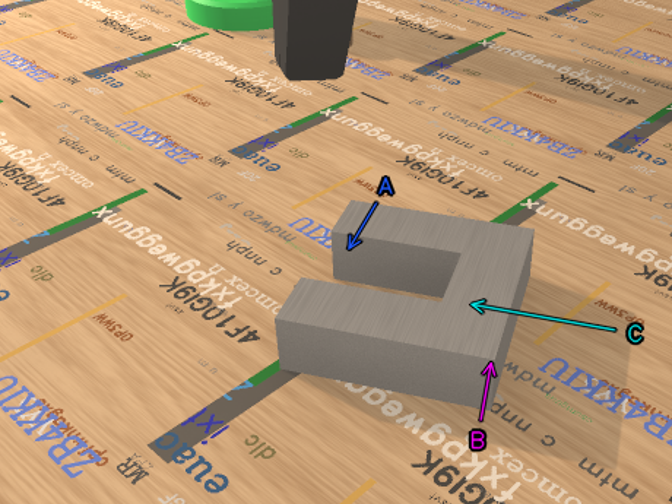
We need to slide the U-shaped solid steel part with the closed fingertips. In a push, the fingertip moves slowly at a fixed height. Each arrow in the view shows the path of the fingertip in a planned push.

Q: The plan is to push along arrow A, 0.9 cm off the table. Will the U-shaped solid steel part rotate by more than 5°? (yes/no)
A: yes
